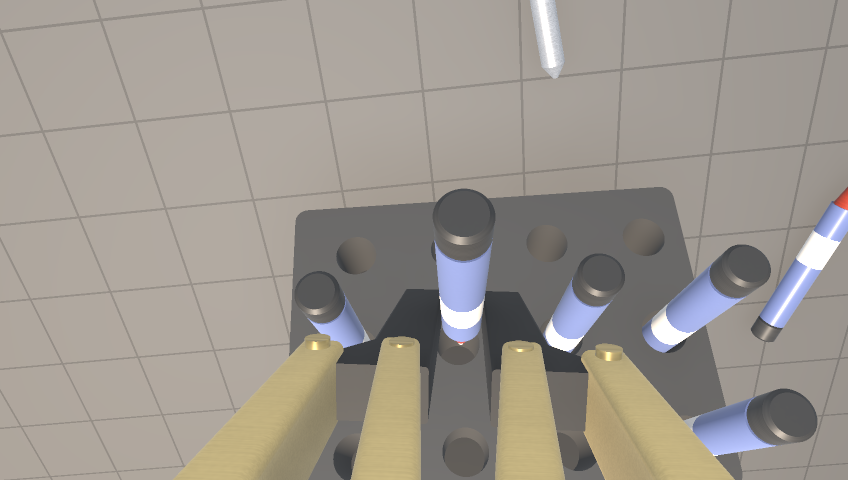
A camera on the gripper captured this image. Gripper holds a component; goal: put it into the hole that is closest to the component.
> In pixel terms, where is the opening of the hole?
(457, 343)
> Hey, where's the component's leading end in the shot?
(460, 343)
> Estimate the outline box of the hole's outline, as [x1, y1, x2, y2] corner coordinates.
[436, 322, 479, 365]
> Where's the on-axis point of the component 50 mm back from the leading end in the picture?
(462, 292)
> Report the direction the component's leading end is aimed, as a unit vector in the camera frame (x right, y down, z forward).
[0.05, 0.40, 0.91]
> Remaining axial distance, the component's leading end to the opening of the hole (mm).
Can't tell exactly when looking along the axis: probably 0 to 10 mm. A side view would help.
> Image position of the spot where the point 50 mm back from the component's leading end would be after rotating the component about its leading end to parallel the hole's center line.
(462, 292)
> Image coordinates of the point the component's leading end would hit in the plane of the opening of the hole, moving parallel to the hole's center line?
(460, 347)
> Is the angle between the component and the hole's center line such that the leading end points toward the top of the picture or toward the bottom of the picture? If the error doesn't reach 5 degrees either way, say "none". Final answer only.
none
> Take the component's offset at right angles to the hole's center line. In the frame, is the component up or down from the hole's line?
It's down from the line in the frame.
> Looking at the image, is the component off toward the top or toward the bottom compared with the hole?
It's off toward the bottom of the image.
